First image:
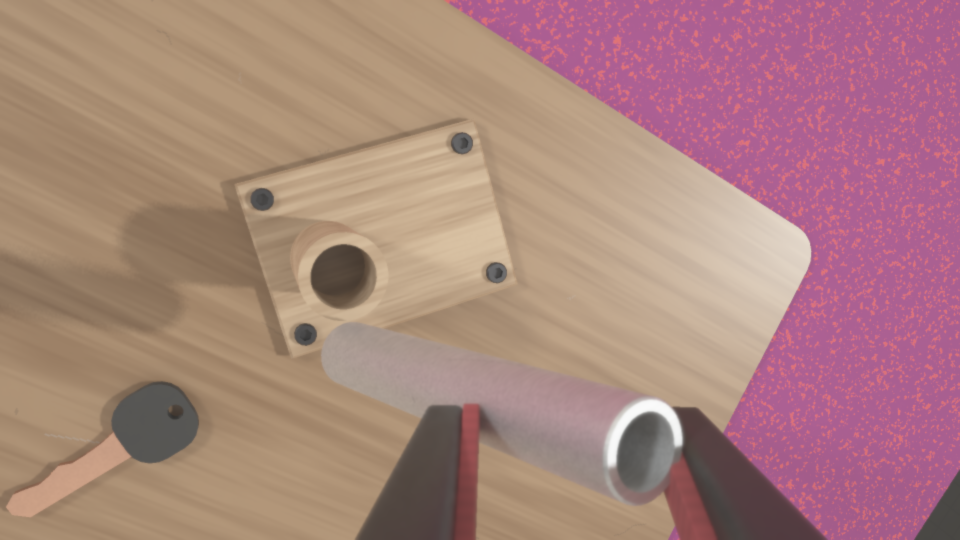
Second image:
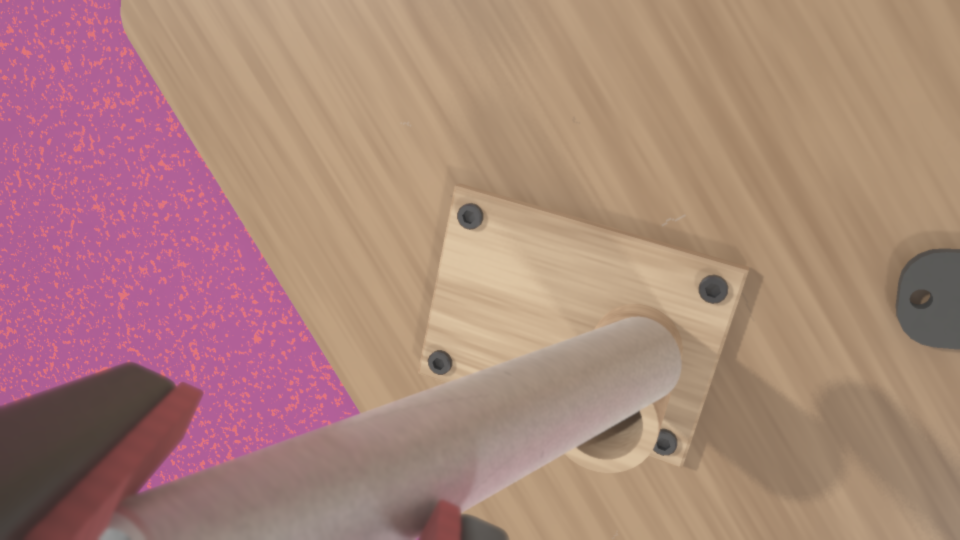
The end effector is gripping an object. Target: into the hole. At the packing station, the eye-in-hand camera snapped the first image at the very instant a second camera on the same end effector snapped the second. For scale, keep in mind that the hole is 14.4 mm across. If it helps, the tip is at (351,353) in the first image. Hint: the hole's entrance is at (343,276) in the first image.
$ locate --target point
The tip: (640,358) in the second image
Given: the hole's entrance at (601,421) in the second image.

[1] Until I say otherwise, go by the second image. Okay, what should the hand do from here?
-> Tilt the object's tail end 18° to the right, pivoting on its tip. Move the object 0.0016 m to the left and 0.0160 m away from the viewer. Then push it straight in.
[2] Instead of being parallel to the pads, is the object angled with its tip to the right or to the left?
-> right
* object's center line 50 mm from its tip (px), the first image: (480,396)
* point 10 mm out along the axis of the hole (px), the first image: (349,283)
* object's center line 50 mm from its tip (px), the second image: (442,450)
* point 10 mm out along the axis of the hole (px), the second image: (589,447)
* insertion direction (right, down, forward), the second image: [0.34, -0.25, 0.91]
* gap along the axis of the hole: 0.0050 m
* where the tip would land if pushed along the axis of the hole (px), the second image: (645,348)
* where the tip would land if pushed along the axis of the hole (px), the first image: (348,348)
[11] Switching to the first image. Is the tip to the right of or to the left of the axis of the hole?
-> right
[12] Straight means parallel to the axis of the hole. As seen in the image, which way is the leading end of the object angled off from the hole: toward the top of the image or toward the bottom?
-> bottom
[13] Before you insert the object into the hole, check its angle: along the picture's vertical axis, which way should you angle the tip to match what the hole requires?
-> Up
